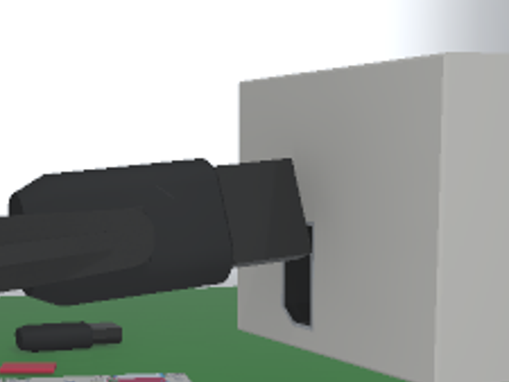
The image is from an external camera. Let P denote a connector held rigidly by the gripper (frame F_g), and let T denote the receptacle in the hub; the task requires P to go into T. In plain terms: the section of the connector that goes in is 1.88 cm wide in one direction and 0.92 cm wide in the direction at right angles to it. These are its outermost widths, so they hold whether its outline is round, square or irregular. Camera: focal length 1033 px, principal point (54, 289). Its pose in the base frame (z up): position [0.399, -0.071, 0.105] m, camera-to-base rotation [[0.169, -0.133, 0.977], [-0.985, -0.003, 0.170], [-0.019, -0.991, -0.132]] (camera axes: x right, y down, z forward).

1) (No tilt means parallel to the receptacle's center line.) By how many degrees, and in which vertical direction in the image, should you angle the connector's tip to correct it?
4° down

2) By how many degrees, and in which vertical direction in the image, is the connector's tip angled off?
4° up

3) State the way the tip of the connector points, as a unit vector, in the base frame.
[0.48, -0.87, 0.07]

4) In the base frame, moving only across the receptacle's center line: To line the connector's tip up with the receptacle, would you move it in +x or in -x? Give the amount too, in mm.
1 mm -x

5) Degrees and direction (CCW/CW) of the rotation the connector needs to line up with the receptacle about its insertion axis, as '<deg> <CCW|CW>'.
17 CW

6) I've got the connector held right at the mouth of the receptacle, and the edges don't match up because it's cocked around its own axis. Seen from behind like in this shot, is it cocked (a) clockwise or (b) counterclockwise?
b
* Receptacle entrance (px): (297, 273)
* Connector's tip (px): (290, 211)
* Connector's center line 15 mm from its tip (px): (221, 219)
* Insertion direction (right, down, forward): [0.94, -0.06, 0.33]
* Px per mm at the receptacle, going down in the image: 5.1
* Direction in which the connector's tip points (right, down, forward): [0.94, -0.13, 0.31]
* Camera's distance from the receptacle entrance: 20.6 cm
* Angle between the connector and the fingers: 0°
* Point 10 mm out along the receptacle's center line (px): (252, 276)

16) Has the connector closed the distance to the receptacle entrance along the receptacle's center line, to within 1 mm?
Yes
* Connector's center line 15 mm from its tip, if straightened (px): (221, 214)
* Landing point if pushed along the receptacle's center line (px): (294, 211)
